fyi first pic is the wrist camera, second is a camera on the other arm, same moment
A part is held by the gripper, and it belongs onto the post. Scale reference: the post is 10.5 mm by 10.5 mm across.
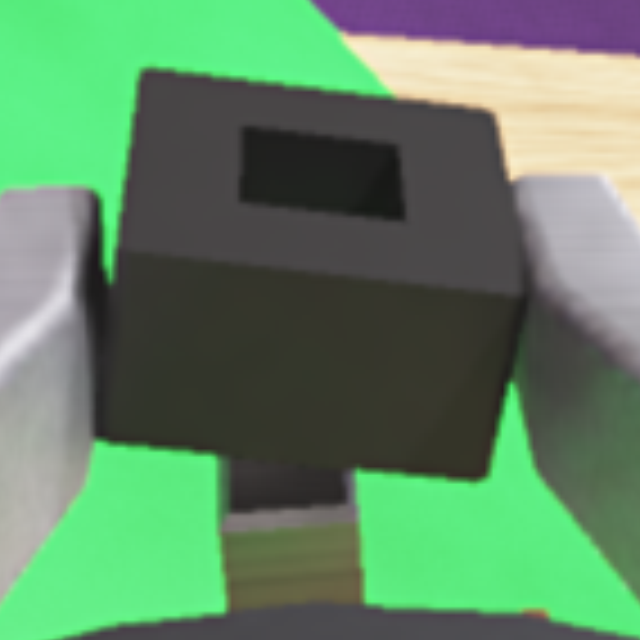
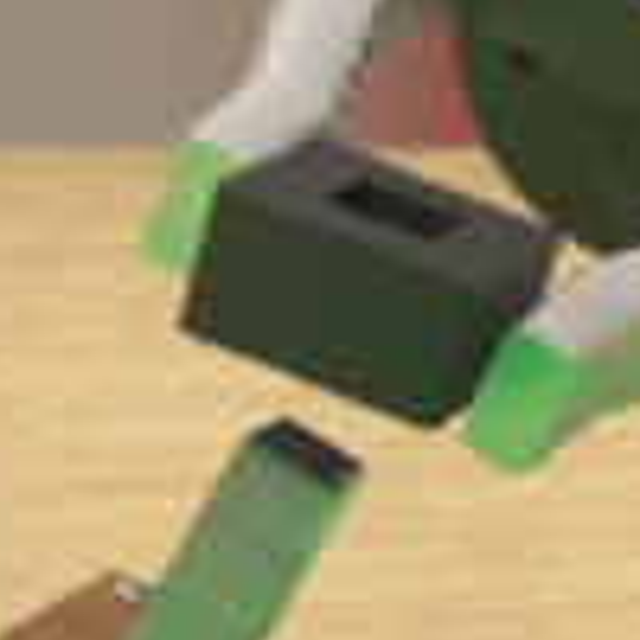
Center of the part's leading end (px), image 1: [291, 355]
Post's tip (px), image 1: [285, 469]
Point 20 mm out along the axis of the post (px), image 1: [266, 254]
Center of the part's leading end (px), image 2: [355, 350]
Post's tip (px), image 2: [311, 446]
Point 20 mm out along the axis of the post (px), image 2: [411, 278]
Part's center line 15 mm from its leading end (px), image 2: [397, 210]
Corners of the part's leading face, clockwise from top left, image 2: [170, 330], [284, 271], [524, 368], [433, 436]
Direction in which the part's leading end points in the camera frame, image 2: [-0.34, 0.89, 0.30]
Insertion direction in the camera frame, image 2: [-0.54, 0.82, 0.20]
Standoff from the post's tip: 10.8 mm
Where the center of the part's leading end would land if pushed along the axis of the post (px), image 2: [301, 440]
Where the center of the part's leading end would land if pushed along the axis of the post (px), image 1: [300, 467]
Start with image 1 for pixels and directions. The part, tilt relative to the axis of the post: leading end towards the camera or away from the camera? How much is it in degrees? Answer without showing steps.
Towards, 6 deg
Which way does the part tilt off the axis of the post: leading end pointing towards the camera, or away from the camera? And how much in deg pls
Towards, 6 deg
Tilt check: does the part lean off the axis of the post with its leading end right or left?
Left
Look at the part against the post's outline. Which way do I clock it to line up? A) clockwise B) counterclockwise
B
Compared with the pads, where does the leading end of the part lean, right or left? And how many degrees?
Left, 9 deg
